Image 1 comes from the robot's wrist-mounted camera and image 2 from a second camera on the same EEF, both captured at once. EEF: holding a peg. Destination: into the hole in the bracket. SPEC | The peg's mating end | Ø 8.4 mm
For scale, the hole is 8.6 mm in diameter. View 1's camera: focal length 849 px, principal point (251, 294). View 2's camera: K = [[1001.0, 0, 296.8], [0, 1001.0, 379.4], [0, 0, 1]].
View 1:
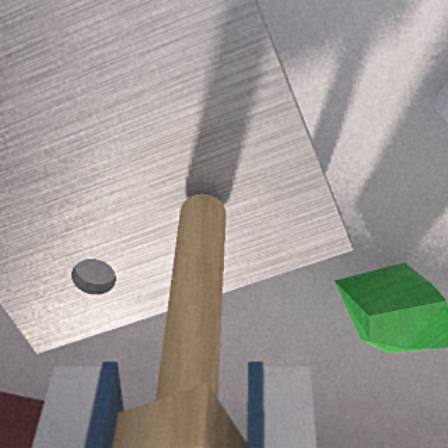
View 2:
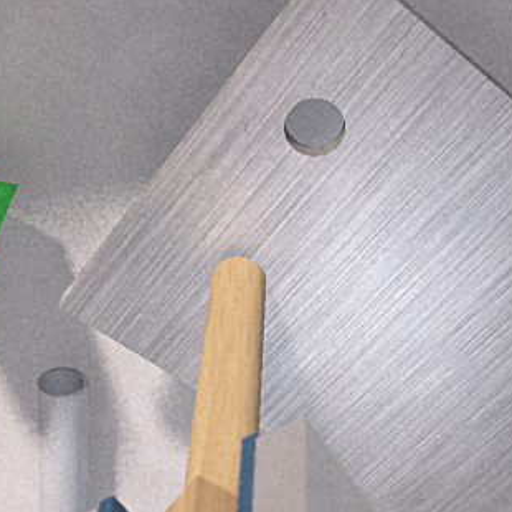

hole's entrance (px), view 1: (93, 277)
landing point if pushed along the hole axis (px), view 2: (239, 274)
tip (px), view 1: (203, 214)
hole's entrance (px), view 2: (314, 127)
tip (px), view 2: (238, 280)
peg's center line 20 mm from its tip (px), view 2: (232, 357)

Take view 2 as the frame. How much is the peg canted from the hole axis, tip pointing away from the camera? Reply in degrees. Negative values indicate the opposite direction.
0
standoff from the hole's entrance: 1.8 mm

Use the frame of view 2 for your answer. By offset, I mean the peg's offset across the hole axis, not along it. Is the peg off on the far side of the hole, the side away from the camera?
Yes

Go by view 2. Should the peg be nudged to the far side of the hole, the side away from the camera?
No
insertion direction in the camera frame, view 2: [0.00, -0.61, 0.79]
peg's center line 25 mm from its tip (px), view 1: (195, 298)
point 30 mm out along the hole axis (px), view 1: (67, 383)
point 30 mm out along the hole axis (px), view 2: (317, 233)
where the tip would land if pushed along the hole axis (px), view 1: (203, 209)

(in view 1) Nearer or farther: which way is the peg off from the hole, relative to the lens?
Nearer

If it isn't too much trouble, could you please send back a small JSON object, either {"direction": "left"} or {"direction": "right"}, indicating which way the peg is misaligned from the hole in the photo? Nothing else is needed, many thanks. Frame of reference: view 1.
{"direction": "right"}

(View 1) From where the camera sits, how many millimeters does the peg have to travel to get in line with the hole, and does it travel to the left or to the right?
18.0 mm, to the left
